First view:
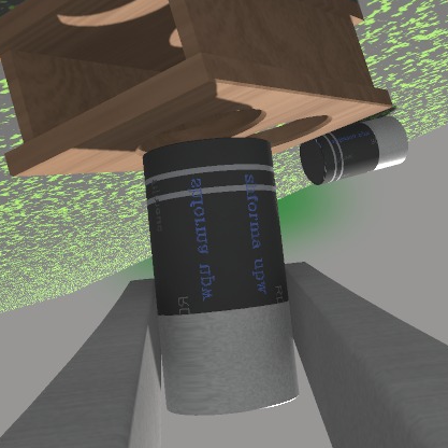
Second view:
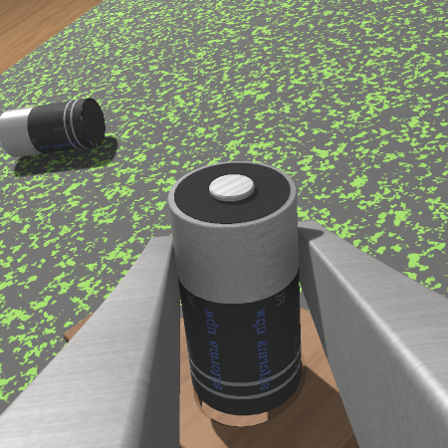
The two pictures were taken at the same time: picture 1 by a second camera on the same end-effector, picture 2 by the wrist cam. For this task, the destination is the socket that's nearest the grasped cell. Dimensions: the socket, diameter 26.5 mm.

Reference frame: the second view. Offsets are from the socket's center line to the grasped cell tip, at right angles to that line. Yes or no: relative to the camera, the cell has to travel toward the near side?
No
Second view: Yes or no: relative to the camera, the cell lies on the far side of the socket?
No
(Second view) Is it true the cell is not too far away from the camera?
Yes
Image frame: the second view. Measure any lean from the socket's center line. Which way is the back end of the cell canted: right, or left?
It's canted right.
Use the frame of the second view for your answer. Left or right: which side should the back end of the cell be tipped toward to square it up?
Left
